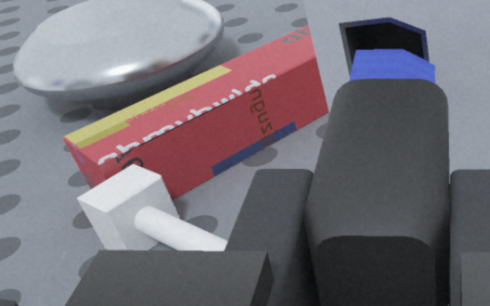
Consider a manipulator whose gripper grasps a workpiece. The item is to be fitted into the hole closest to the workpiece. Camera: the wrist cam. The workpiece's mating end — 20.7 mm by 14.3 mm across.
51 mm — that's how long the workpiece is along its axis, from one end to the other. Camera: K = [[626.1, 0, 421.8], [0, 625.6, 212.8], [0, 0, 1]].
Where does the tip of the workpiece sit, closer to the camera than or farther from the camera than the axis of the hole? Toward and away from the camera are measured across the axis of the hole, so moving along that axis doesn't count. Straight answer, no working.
farther
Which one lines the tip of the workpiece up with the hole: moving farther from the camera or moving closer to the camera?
closer
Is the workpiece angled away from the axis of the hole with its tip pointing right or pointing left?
right
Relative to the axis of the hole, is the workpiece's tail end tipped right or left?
left
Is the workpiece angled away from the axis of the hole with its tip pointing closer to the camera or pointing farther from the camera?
closer
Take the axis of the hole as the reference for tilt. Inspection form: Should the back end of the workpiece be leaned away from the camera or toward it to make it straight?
The back end should be leaned 2° toward the camera.
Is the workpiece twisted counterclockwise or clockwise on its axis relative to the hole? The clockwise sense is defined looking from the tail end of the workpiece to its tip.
clockwise
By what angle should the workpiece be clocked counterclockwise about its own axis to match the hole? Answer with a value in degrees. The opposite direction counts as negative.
6
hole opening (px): (389, 72)
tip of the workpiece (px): (398, 99)
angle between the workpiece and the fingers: 0°
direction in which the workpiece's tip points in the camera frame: [0.02, -0.64, 0.77]
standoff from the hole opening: 9.6 mm
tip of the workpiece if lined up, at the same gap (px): (388, 94)
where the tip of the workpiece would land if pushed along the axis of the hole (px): (398, 77)
